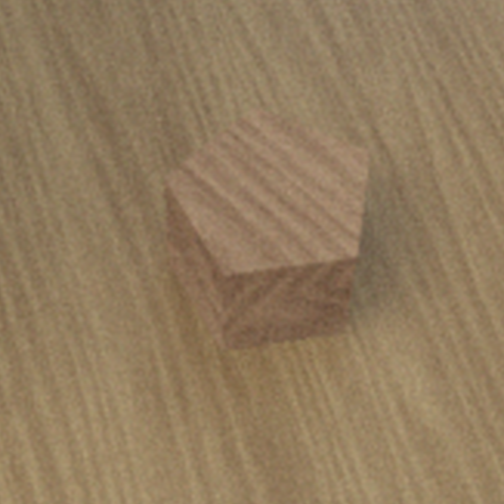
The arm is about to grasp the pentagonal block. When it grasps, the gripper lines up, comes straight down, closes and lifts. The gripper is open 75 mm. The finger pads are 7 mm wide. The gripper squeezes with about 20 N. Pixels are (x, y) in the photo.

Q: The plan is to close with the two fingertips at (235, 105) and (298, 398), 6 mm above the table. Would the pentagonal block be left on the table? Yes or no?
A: No
